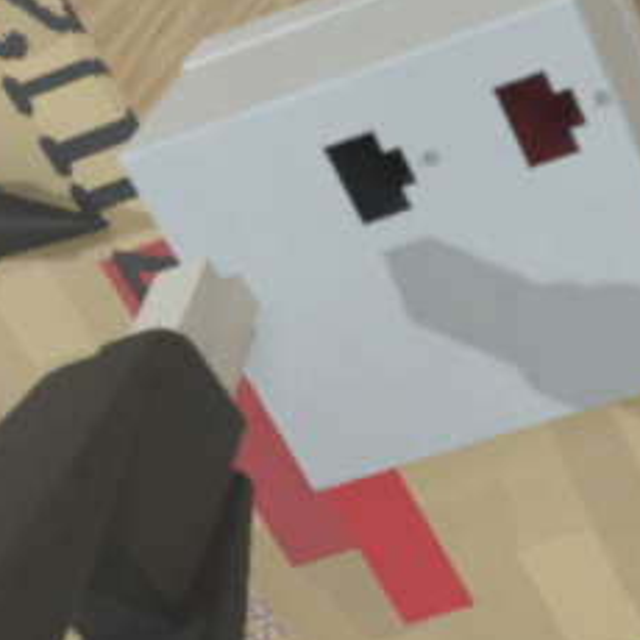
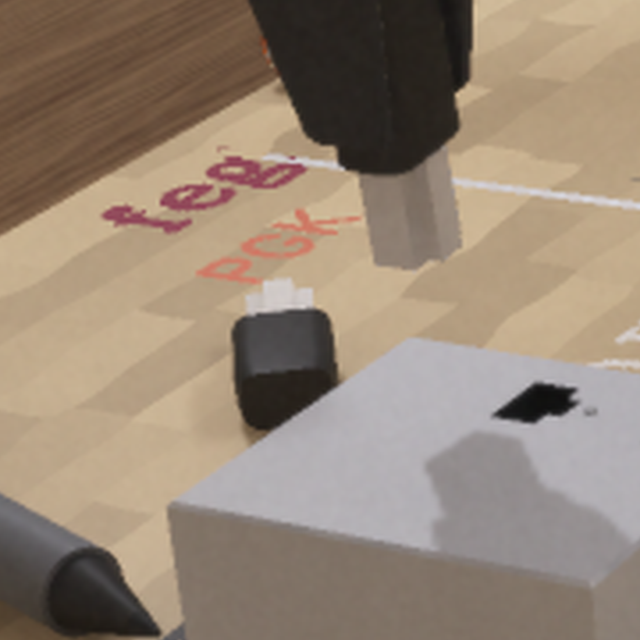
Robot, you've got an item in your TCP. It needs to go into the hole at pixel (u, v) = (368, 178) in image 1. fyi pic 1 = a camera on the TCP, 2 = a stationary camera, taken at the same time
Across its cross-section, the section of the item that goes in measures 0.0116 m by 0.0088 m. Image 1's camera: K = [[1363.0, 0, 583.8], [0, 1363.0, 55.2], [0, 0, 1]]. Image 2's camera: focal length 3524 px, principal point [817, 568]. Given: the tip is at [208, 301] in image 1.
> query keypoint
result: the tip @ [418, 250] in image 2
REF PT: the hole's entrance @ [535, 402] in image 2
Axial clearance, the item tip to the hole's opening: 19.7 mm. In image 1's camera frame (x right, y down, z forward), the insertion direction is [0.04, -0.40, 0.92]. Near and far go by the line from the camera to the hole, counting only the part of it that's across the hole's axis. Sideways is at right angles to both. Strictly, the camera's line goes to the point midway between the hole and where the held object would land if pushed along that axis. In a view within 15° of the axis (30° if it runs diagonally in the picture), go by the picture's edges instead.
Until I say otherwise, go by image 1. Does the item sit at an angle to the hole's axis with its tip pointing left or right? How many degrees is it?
Left, 4°
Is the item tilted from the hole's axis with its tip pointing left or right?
Left
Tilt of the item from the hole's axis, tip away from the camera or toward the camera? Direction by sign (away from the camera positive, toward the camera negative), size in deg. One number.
-4
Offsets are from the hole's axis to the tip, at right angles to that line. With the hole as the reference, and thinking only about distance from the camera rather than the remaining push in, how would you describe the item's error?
Further from the camera than the target
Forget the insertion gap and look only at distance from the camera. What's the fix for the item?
Move it toward the camera.
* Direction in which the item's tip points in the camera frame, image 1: [0.01, -0.48, 0.88]
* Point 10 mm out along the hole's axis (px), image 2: [528, 334]
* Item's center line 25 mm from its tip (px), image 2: [388, 78]
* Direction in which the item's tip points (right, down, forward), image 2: [0.10, 0.85, 0.52]
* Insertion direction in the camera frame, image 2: [0.05, 0.89, 0.45]
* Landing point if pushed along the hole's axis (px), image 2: [433, 384]
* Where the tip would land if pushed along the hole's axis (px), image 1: [252, 215]
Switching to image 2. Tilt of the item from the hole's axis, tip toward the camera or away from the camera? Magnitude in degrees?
Away, 4°
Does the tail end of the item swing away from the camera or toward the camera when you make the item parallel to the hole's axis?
Away
